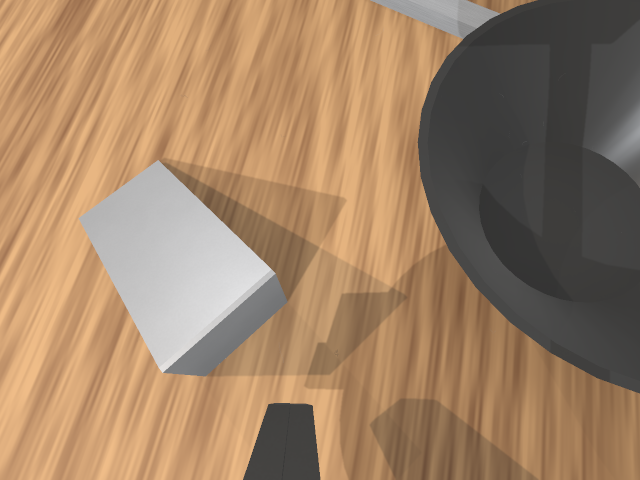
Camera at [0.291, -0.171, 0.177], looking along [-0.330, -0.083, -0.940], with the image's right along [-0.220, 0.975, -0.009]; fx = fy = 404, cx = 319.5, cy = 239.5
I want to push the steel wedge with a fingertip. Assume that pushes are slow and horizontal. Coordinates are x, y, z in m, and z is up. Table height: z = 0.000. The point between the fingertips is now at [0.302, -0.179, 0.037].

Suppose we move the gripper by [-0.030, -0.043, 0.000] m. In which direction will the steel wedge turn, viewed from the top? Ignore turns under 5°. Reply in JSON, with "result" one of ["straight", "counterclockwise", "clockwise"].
{"result": "straight"}

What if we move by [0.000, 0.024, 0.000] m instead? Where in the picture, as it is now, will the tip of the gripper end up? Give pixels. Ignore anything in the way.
[364, 433]

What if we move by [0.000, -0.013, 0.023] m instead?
[236, 408]

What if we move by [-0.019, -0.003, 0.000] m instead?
[296, 354]

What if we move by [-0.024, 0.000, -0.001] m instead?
[308, 340]

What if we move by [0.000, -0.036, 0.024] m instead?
[155, 389]

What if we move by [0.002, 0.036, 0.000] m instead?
[402, 448]

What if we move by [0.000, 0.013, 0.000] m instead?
[331, 425]
